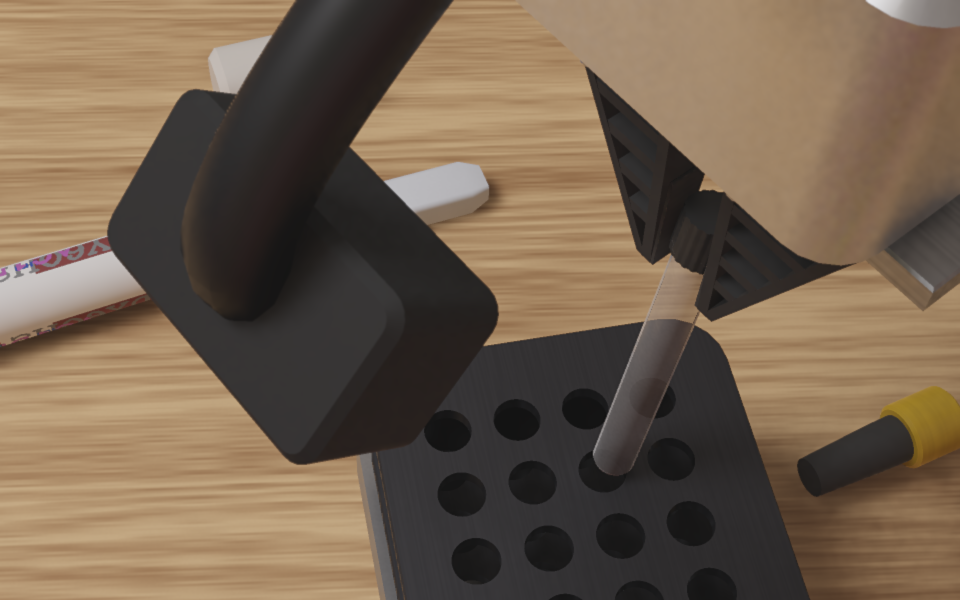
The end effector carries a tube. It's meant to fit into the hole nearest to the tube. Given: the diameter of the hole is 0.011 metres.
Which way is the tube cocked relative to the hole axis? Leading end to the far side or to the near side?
Near side

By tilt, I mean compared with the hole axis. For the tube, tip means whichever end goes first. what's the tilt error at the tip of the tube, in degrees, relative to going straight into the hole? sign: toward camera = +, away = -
+8°

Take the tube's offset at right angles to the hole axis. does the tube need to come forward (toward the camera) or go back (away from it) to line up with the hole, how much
forward, 2 mm
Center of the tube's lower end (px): (612,459)
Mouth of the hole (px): (602,470)
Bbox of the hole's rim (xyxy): [578, 449, 626, 492]
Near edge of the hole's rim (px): (597,491)
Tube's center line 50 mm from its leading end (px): (669,322)
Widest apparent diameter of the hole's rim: 48 px
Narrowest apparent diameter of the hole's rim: 43 px
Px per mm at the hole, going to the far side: 3.9
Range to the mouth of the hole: 34.5 cm
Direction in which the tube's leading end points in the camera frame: [-0.16, 0.64, 0.75]
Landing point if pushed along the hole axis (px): (611,463)
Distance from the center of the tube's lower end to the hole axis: 3 mm
